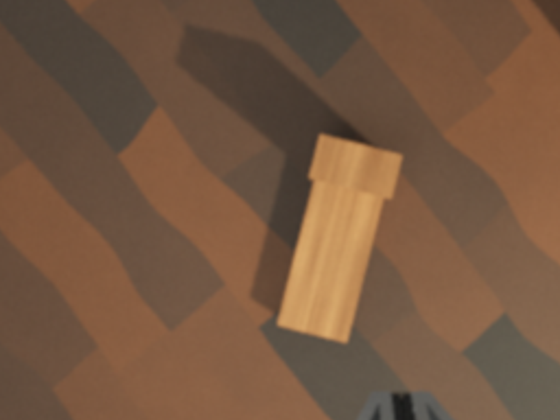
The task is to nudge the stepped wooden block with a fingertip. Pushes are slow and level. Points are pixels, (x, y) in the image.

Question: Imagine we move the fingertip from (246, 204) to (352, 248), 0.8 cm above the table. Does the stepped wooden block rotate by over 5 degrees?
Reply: Yes.

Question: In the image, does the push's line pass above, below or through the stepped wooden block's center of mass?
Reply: Below it

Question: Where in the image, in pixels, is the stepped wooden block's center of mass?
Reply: (342, 213)
